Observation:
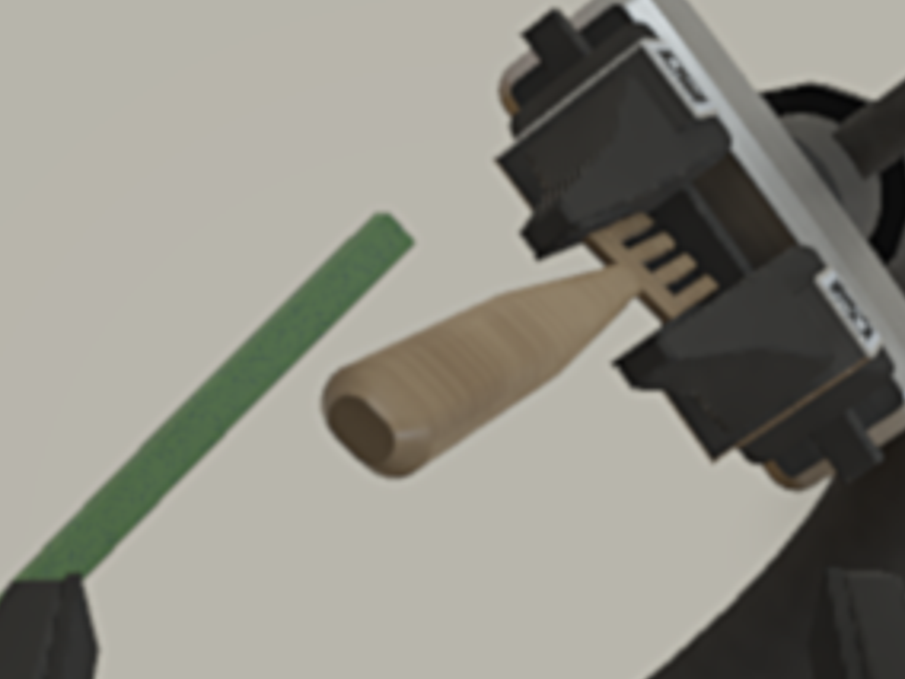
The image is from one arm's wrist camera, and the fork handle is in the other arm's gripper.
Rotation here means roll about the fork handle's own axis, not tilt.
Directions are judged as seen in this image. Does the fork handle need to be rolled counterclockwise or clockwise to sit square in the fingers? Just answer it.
Clockwise
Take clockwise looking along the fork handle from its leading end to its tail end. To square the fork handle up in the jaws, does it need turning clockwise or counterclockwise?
Clockwise
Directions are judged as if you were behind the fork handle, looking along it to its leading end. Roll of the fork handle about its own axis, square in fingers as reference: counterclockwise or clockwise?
Clockwise
